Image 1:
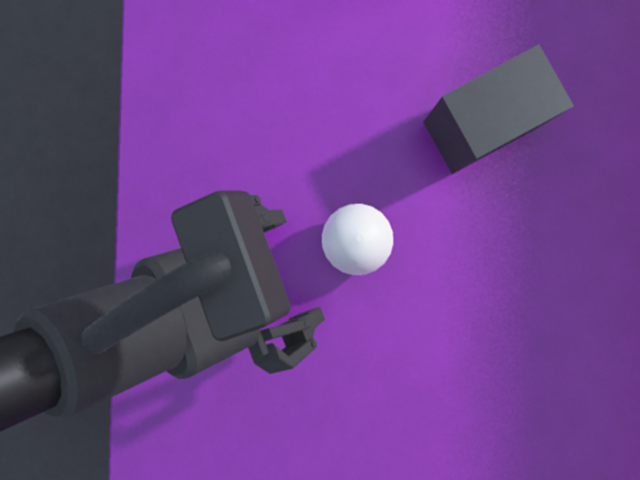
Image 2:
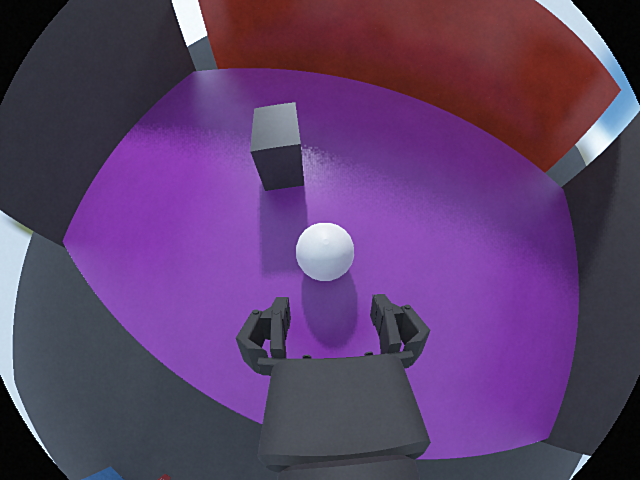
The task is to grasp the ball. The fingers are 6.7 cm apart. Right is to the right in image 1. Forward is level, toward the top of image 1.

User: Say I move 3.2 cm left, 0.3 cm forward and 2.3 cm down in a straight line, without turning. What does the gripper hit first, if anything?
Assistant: Nothing
